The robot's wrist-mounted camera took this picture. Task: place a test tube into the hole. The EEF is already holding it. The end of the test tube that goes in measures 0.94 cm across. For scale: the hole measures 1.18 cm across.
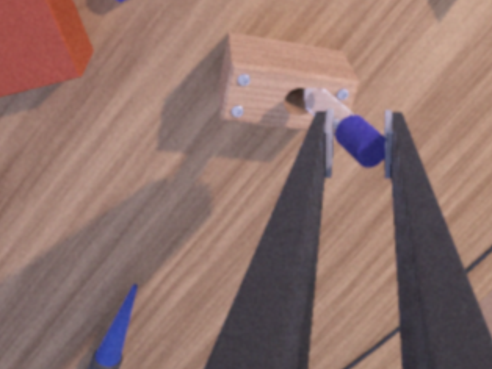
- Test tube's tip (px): [307, 91]
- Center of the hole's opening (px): [299, 101]
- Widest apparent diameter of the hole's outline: 31 px
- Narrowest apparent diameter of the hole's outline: 27 px
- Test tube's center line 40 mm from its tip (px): [362, 141]
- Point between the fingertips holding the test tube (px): [358, 131]
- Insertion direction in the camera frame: [-0.22, -0.41, 0.88]
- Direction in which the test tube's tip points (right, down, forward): [-0.49, -0.37, 0.79]
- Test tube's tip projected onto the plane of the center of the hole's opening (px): [304, 82]
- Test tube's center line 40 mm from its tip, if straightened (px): [326, 147]

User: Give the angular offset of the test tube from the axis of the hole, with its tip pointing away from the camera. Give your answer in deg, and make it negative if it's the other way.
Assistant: -4.5

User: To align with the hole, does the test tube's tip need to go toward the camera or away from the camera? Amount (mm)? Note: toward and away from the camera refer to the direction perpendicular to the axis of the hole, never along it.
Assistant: Away, 7.0 mm

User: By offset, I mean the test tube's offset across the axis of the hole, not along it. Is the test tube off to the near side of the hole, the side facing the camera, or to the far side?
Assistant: near

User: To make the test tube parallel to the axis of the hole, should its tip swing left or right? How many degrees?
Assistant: Right, 15.8°

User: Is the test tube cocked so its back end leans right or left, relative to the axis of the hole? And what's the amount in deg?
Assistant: Right, 15.8°

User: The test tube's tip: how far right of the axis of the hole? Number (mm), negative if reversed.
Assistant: 4.0

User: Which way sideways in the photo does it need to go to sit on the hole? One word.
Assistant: left
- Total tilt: 16.4°
